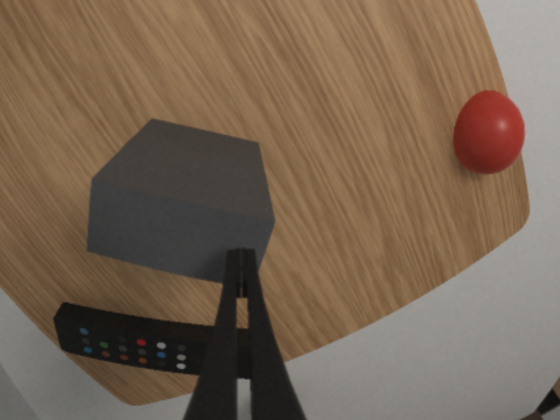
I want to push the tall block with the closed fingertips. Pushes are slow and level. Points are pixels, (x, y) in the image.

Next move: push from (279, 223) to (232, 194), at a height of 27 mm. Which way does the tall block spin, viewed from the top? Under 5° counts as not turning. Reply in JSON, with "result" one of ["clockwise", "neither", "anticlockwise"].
{"result": "neither"}
